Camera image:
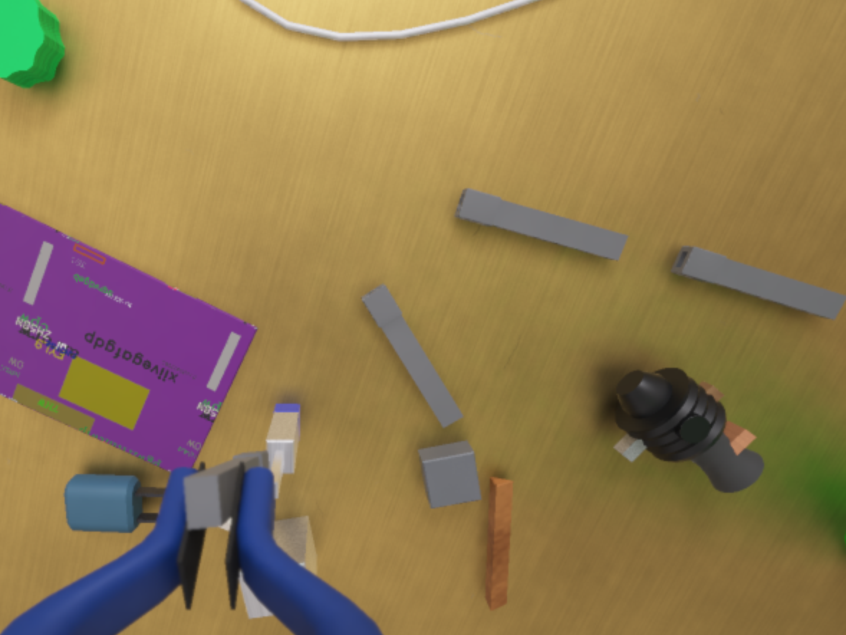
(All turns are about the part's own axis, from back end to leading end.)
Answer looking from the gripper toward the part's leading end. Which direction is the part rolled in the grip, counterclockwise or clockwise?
Counterclockwise
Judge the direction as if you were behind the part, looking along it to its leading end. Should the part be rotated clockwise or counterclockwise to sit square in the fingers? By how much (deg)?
Clockwise, 5.3 deg
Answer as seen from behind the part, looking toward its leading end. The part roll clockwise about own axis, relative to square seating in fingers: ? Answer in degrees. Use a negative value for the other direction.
-5.3
